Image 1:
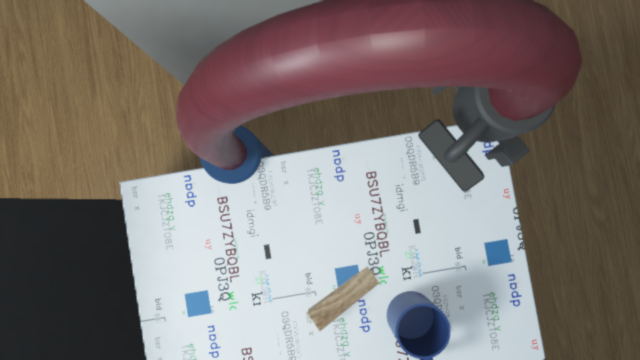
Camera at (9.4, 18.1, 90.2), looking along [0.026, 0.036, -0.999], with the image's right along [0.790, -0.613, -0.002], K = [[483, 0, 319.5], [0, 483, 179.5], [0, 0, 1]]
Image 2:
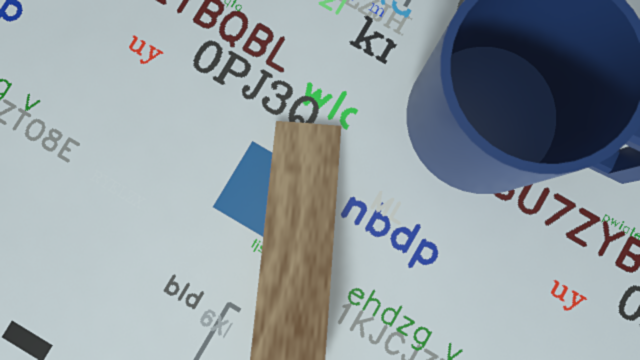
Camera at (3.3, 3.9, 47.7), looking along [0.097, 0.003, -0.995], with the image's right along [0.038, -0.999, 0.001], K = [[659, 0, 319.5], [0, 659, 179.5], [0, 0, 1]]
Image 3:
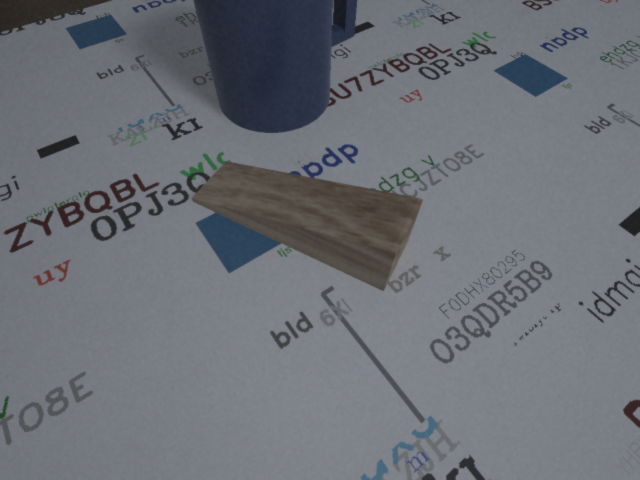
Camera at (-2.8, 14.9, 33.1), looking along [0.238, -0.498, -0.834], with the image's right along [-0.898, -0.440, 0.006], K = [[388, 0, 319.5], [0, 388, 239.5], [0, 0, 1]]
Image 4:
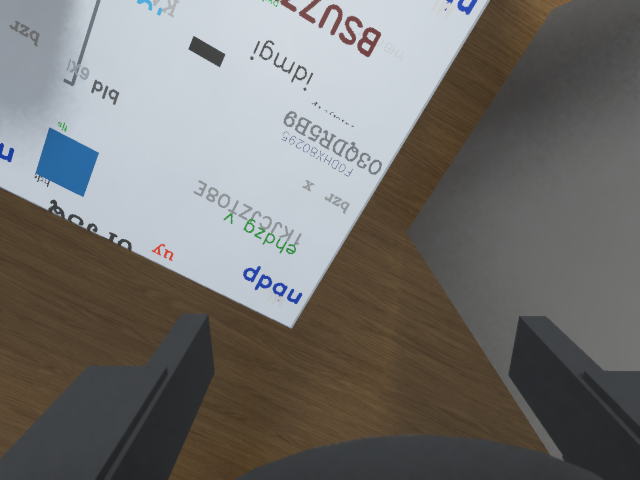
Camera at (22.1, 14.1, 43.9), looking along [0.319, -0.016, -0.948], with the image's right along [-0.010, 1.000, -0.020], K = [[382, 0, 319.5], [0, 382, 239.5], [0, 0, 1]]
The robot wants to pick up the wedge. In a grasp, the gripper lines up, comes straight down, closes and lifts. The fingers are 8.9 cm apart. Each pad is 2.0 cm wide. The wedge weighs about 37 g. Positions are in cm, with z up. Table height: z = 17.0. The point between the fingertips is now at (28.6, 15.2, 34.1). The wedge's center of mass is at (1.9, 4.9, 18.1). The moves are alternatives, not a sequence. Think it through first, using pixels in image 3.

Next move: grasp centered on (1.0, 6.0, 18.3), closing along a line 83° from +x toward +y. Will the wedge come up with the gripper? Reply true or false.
Open fingertips: (272, 319) and (376, 180)
Their height above the table: 1.3 cm
Way in: clear.
The fingers overlap it by 1.6 cm from their tips.
Width at the pads: 3.0 cm
Once gripped, the pads press on it head-on.
Weight: about 37 g
Center of mass: (323, 219), 1.1 cm horizontally from the middle of where it's gripped
The pads can hold that.
Answer: true

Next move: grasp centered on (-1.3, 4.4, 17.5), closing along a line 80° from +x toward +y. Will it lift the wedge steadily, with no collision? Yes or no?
Open fingertips: (333, 314) and (428, 187)
Their height above the table: 0.5 cm
Way in: clear.
The fingers overlap it by 2.8 cm from their tips.
Width at the pads: 3.3 cm
Once gripped, the pads press on it about 5° from head-on.
Weight: about 37 g
Center of mass: (323, 219), 3.3 cm horizontally from the middle of where it's gripped
The pads can hold that.
Answer: Yes
